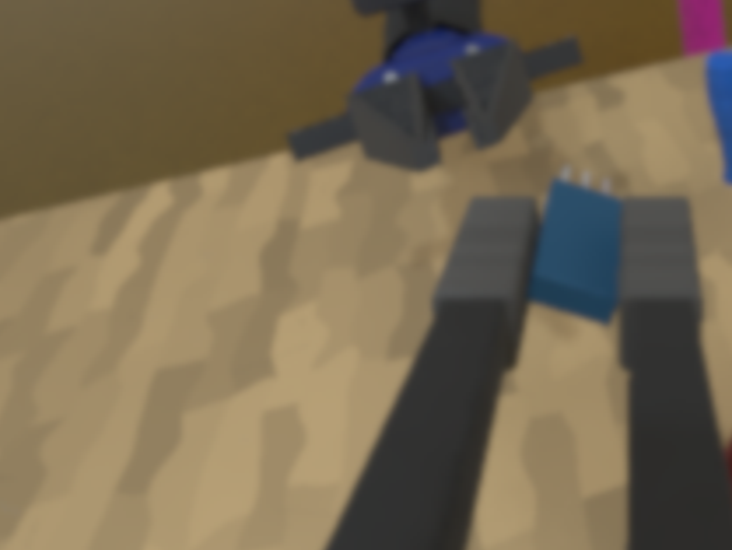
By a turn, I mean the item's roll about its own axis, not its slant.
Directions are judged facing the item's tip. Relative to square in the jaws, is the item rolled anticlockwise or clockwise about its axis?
Anticlockwise
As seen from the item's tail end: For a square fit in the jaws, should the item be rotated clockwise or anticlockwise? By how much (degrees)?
20 deg anticlockwise
